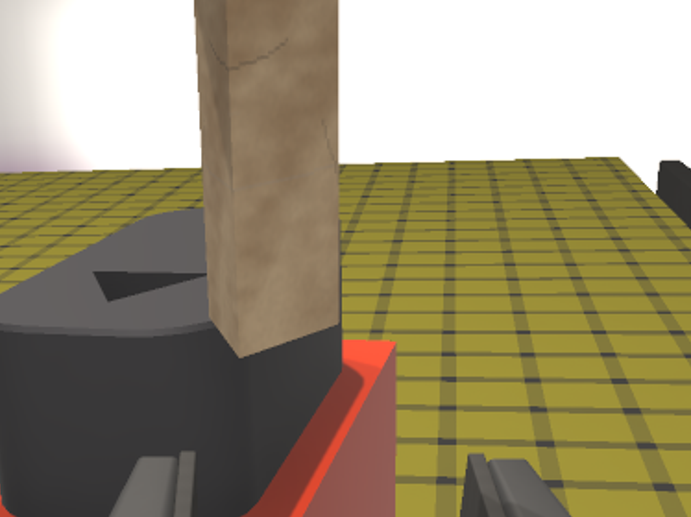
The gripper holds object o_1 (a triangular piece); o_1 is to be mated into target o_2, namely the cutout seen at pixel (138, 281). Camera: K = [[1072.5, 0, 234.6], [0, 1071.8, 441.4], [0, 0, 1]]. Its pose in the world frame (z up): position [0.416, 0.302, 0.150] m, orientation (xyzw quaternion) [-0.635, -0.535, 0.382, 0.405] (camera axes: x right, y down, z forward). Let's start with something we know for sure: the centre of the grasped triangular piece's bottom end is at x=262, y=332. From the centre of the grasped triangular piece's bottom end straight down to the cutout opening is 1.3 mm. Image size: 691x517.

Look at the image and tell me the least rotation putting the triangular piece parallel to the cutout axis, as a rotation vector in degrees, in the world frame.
[1, -2, 0]
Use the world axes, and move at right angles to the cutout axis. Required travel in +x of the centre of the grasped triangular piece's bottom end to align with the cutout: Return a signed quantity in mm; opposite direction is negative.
-31.2
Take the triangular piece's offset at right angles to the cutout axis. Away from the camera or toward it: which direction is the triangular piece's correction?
Away from the camera.
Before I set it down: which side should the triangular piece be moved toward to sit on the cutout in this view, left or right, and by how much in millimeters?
Left, 13.4 millimeters
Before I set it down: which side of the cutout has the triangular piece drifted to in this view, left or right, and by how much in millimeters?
Right, 13.4 millimeters
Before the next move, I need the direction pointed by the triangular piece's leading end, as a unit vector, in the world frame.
[-0.03, -0.01, -1.00]
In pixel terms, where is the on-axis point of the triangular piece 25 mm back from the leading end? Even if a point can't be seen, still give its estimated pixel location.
x=254, y=68
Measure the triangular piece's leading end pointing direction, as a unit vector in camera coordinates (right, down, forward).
[0.04, 0.91, 0.40]
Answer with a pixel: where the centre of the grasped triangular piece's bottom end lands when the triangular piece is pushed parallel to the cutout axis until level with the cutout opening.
x=263, y=344
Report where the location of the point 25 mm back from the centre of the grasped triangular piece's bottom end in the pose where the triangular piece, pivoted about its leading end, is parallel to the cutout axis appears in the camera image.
x=250, y=68
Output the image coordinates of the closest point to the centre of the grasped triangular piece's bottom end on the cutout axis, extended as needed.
x=137, y=271
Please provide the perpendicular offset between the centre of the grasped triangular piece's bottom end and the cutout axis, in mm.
33.1 mm
